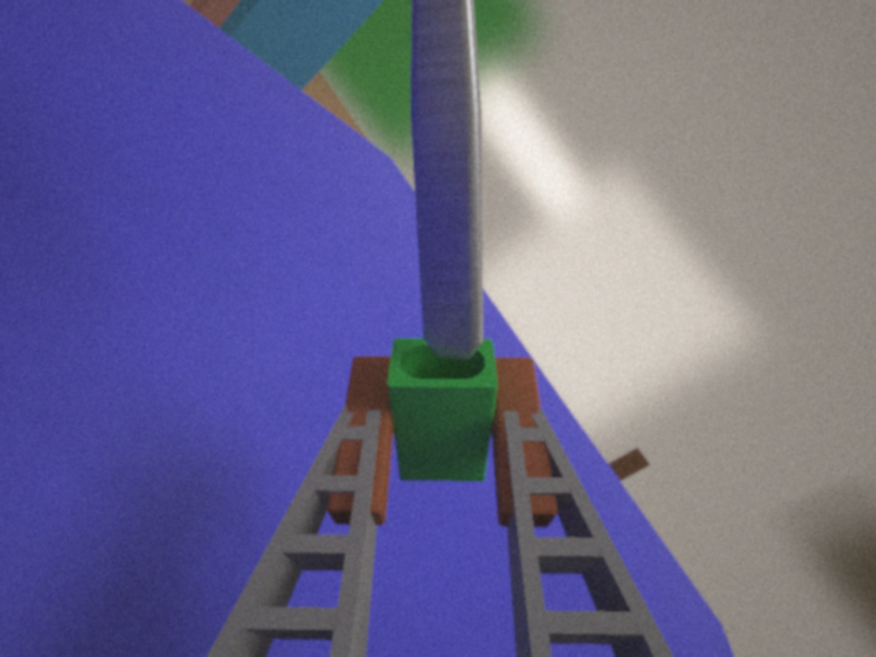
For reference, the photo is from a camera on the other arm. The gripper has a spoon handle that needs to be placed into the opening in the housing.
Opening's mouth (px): (442, 361)
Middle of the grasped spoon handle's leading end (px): (453, 355)
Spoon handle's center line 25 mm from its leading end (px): (449, 242)
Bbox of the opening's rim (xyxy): [400, 345, 485, 379]
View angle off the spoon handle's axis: 67 degrees
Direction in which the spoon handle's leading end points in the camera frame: [0.04, 0.94, 0.33]
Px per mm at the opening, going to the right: 4.4
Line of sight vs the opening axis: 43 degrees
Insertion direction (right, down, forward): [0.00, 0.74, 0.67]
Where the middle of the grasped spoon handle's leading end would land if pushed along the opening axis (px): (453, 362)
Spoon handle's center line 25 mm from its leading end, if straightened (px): (455, 260)
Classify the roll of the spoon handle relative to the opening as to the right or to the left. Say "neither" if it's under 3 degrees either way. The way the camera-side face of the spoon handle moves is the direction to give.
Left
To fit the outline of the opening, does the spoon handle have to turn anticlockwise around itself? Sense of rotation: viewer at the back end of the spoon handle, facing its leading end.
Yes
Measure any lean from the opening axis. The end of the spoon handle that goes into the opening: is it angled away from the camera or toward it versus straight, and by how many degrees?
Toward the camera, 23°
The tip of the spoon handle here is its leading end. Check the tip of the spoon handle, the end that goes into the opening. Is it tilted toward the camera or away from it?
Toward the camera
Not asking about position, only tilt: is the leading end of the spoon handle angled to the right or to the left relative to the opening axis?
Right
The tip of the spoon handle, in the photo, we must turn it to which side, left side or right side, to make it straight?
left
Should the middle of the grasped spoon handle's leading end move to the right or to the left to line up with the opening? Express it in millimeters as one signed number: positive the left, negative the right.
2.3
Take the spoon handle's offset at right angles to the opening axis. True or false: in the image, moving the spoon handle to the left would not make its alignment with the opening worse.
True
